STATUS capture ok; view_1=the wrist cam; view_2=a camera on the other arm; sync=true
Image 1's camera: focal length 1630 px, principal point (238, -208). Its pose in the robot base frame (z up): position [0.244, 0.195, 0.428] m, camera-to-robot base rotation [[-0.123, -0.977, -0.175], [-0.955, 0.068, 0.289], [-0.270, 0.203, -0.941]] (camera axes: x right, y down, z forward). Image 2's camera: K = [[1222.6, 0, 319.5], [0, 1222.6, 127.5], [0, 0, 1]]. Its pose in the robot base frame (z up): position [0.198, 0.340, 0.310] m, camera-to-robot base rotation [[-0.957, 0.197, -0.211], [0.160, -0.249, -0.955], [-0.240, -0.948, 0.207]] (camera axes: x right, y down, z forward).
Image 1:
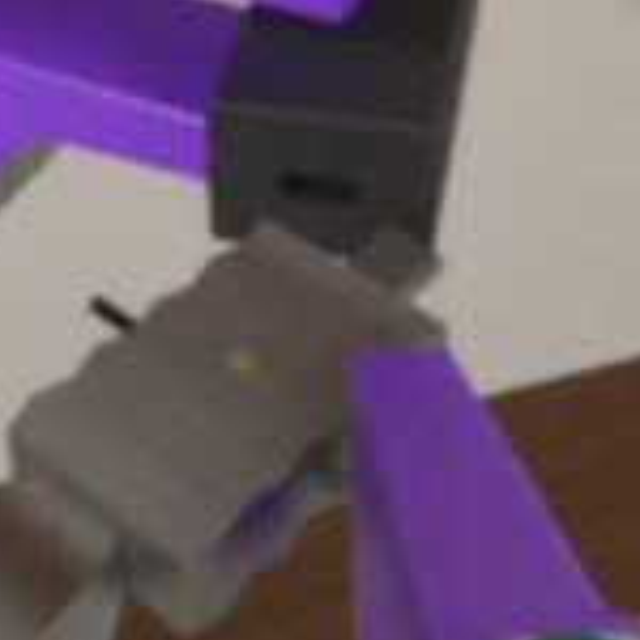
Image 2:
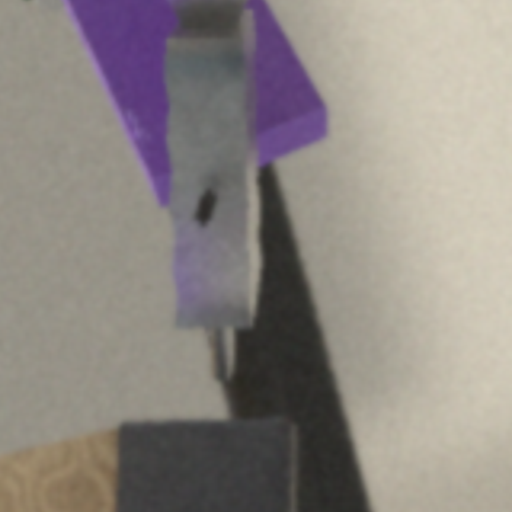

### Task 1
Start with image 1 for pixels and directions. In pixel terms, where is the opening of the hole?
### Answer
(318, 189)
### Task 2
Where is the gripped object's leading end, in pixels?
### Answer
(414, 248)
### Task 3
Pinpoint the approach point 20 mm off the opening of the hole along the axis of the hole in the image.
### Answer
(264, 373)
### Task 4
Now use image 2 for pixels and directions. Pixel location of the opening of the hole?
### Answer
(213, 421)
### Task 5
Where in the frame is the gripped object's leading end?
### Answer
(223, 368)
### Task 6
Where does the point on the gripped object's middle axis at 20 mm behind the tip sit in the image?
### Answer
(217, 167)
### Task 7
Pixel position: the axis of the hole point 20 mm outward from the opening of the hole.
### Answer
(215, 199)
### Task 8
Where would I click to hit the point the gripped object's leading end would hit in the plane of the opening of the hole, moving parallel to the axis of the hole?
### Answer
(222, 424)
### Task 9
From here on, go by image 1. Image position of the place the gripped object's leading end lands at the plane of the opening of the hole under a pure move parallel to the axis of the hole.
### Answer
(423, 204)
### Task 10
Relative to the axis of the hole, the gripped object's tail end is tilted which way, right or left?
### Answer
Left
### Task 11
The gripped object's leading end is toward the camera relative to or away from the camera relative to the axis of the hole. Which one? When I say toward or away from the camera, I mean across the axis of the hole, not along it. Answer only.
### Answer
Toward
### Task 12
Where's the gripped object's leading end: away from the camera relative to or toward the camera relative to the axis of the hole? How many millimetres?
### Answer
1 mm toward
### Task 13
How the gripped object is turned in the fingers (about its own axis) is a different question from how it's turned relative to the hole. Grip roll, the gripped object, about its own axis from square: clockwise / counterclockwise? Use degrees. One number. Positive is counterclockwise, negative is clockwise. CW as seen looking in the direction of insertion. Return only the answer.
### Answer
0
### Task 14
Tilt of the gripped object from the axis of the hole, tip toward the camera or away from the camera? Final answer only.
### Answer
Toward
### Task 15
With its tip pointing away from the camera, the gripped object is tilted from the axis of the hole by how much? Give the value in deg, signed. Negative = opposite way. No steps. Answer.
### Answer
-6
